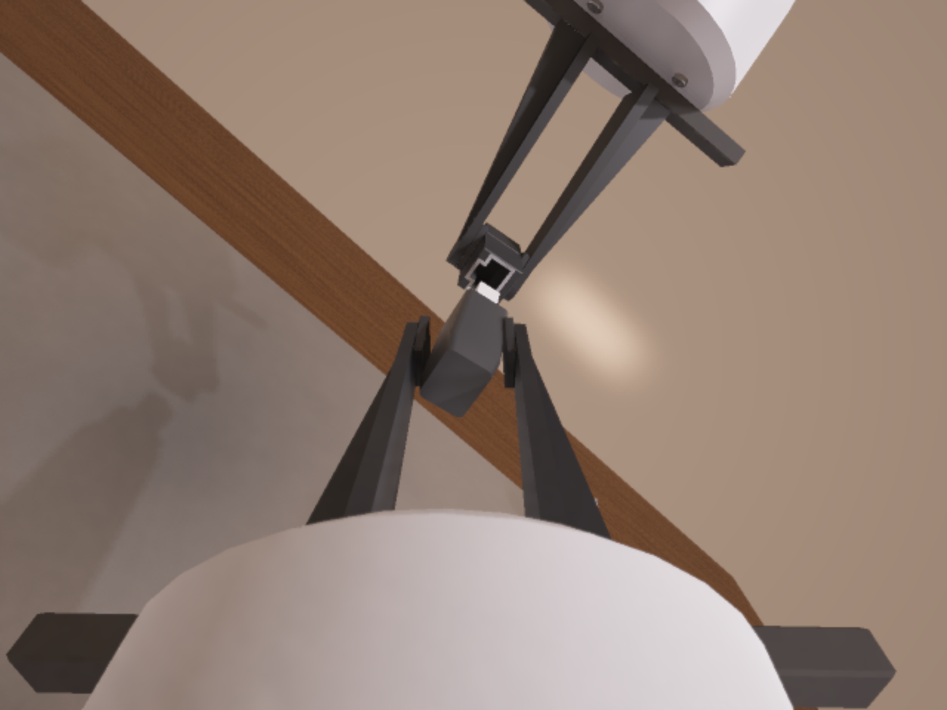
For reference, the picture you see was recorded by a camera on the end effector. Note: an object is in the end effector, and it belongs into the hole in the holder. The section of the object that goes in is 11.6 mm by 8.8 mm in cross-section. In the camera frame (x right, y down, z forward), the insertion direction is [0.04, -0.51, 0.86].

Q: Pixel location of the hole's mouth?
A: [489, 279]
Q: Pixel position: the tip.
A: [480, 302]
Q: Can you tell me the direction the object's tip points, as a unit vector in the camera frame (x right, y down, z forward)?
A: [0.12, -0.46, 0.88]
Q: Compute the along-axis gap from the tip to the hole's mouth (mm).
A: 7.8 mm
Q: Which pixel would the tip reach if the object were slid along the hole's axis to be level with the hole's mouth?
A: [480, 291]
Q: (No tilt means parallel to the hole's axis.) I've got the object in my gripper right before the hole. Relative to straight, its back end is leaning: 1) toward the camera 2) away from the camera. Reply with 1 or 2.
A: 1
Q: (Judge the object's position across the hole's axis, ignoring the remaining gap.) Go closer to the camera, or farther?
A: Closer.
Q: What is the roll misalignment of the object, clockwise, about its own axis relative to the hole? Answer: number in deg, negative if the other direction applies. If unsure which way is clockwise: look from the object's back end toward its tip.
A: -3
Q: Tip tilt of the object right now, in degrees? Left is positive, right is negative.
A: -5°
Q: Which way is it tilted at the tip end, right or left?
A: right
